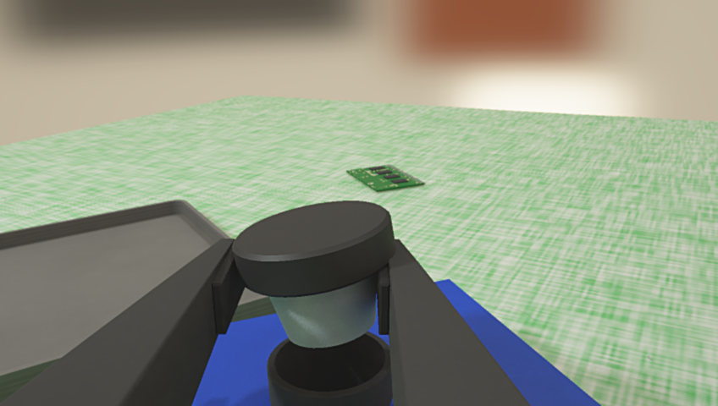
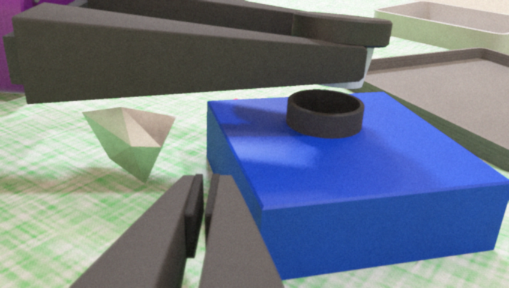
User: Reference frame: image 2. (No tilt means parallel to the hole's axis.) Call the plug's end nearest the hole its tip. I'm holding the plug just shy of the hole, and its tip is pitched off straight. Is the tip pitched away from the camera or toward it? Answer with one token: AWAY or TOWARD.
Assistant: TOWARD
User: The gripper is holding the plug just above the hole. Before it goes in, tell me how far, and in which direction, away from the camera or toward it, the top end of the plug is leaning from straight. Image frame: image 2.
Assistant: 8 degrees, away from the camera
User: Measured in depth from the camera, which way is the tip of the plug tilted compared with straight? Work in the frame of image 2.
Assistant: Toward the camera
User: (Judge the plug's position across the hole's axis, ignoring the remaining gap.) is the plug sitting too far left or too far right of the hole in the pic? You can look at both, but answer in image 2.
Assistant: too far right
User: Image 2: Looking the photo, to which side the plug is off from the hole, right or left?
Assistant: Right
